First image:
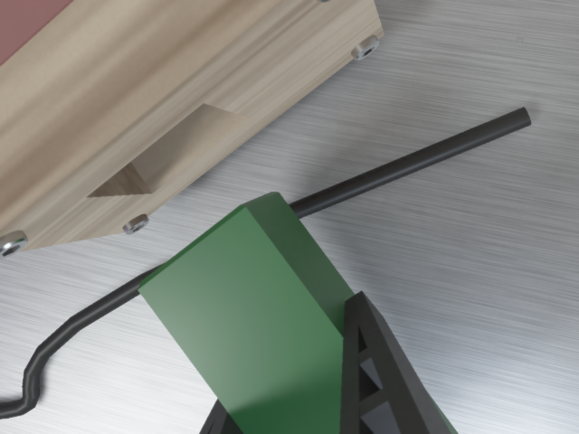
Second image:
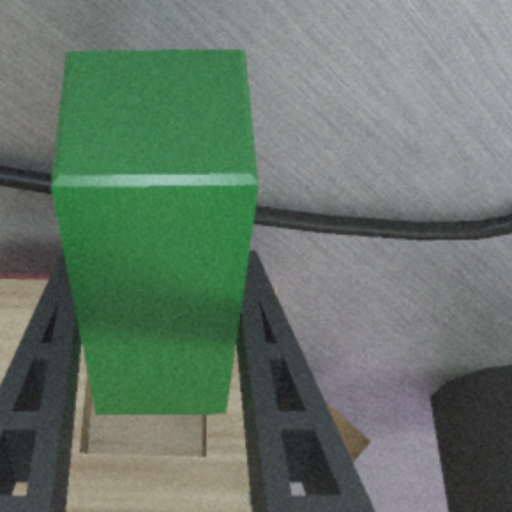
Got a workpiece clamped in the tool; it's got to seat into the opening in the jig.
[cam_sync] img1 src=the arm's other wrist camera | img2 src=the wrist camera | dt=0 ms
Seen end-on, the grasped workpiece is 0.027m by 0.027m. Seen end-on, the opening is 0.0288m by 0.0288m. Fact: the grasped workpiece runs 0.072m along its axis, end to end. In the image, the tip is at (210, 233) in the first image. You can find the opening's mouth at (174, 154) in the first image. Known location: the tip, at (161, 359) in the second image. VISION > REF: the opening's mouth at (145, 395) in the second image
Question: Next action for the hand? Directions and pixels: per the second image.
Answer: Tilt the workpiece's rear end 4° to the near side, pivoting on its tip. Shift the workpiece 3.7 mm left and 1.3 mm to the near side. Then push it straight in.

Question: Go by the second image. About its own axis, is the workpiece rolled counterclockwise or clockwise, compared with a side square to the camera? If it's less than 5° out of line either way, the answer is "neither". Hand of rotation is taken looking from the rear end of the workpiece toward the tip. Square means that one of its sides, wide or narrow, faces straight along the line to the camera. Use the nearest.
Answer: neither
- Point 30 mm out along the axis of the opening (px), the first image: (257, 276)
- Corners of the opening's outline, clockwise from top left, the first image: (85, 197), (203, 103), (249, 118), (152, 193)
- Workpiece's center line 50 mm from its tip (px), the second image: (157, 211)
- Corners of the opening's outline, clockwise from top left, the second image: (89, 339), (206, 342), (206, 457), (79, 453)
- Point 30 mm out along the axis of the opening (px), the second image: (143, 339)
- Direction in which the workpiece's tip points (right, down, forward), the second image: [0.01, 0.57, 0.82]
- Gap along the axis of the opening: 17.2 mm
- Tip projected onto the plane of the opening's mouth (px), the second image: (160, 390)
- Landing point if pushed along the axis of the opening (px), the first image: (164, 165)
